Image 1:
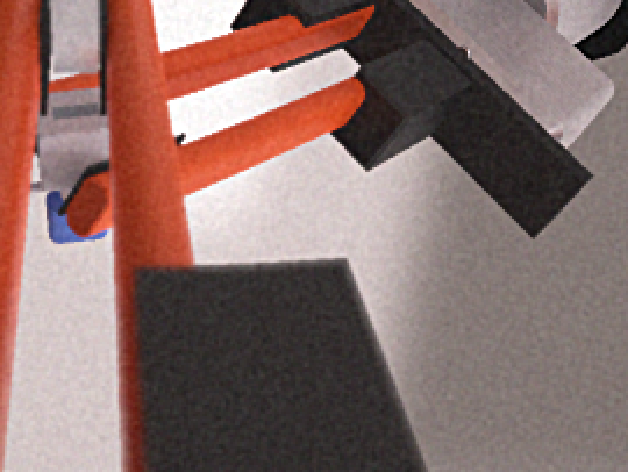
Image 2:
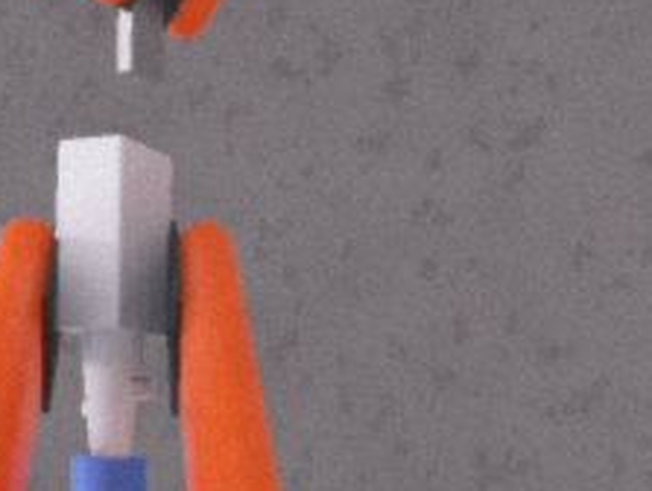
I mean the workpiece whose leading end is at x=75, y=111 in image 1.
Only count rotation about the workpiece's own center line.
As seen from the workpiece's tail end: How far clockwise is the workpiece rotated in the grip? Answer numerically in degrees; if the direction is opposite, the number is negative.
-28
